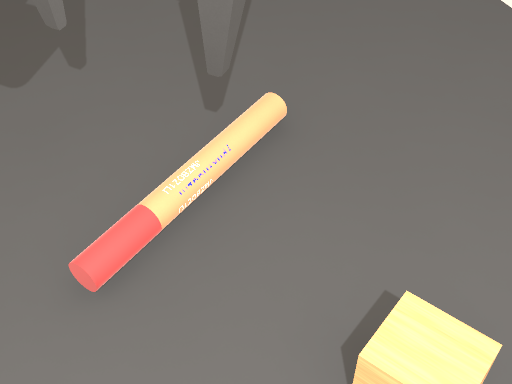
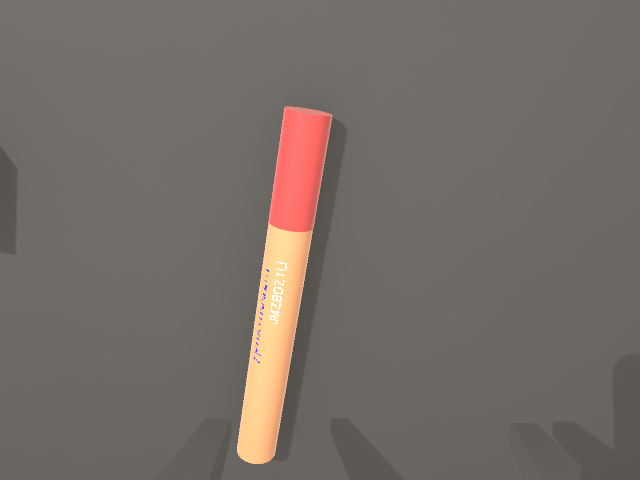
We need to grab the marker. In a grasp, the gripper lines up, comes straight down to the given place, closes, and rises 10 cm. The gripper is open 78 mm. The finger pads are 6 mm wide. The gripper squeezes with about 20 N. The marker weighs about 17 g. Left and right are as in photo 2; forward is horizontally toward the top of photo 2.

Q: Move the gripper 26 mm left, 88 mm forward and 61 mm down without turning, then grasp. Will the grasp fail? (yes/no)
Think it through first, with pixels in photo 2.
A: Open fingertips: (172, 90) and (404, 90)
Their height above the table: 5 mm
Way in: clear.
Between the pads: nothing. They close 2 mm to the side of it.
Answer: yes

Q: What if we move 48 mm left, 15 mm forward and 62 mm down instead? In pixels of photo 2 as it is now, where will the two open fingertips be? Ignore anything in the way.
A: (133, 285) and (337, 287)

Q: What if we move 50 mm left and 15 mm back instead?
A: (65, 465) and (330, 470)
